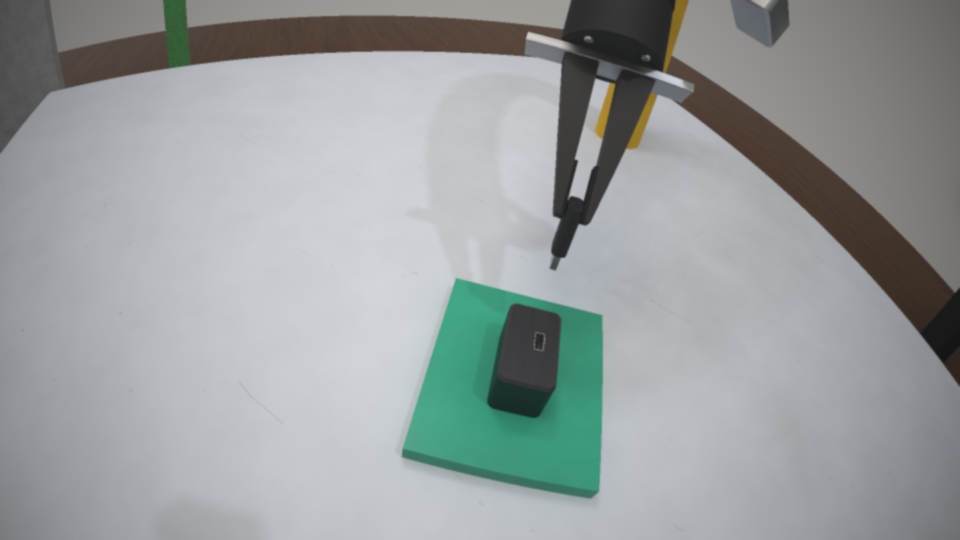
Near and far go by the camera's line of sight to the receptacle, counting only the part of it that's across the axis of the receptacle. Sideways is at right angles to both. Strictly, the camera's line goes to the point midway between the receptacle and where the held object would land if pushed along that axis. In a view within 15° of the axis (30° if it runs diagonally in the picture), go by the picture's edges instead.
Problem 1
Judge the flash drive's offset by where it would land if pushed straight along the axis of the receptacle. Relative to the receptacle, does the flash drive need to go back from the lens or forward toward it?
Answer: Forward toward the lens, 36.6 mm.
